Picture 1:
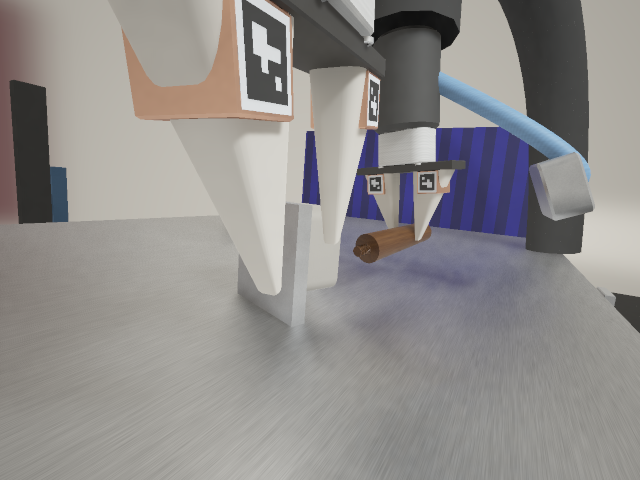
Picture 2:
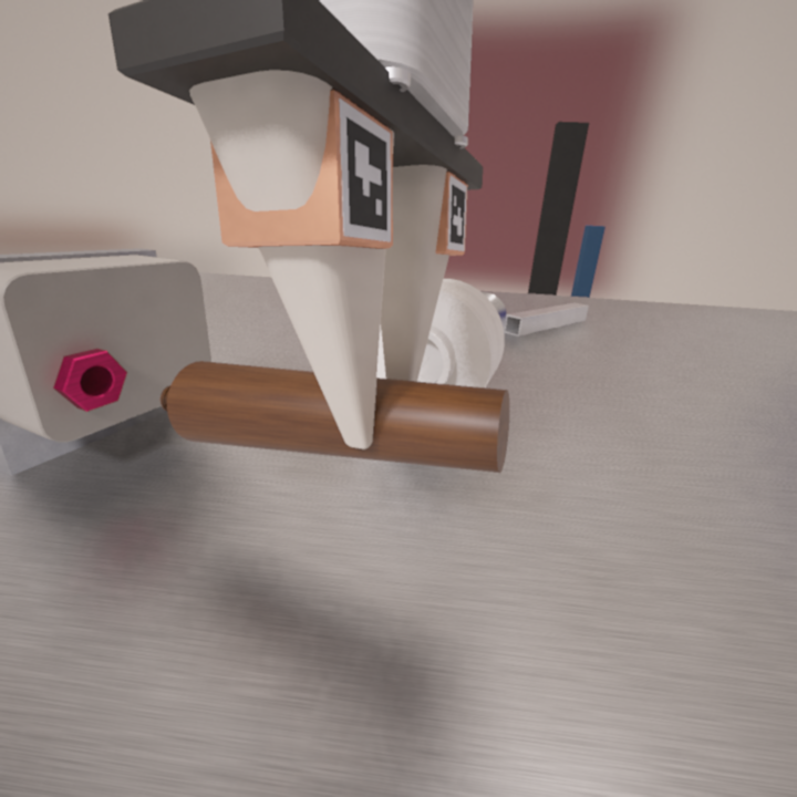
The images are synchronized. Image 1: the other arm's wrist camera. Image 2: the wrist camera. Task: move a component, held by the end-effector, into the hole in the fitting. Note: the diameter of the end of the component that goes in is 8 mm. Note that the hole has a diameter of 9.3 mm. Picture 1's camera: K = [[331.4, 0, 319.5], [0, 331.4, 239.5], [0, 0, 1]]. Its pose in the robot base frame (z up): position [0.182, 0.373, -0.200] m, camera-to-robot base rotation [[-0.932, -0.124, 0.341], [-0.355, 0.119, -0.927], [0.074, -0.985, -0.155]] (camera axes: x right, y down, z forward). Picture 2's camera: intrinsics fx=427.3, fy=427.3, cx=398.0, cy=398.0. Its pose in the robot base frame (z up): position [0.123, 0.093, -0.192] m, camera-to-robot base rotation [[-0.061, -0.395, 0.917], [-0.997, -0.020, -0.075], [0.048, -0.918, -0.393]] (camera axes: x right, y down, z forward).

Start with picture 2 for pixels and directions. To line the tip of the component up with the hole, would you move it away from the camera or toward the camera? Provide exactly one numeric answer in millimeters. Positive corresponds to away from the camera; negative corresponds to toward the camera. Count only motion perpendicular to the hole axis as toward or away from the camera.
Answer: -1.6

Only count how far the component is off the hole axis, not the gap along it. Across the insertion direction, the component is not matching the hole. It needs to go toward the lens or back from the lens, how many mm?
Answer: Toward the lens, 1.6 mm.

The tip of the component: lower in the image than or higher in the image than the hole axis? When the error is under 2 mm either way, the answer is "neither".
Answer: neither

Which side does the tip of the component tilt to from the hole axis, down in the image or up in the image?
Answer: down

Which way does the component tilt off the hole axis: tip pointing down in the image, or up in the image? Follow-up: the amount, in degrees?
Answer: 8° down
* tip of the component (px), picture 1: [357, 251]
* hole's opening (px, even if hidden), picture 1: [328, 255]
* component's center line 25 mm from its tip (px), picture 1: [378, 245]
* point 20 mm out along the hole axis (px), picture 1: [350, 253]
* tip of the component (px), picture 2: [171, 398]
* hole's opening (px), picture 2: [97, 381]
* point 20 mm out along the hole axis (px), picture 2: [142, 395]
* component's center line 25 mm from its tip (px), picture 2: [243, 405]
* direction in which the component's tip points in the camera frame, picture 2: [-0.93, -0.07, 0.36]
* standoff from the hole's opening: 29.1 mm
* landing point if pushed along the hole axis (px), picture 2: [104, 378]
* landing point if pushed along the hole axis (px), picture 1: [326, 254]

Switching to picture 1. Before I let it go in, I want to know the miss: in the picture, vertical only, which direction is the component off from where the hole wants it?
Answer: Up

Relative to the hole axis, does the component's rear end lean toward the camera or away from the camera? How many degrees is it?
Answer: 2° away

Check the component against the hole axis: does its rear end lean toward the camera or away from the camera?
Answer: away
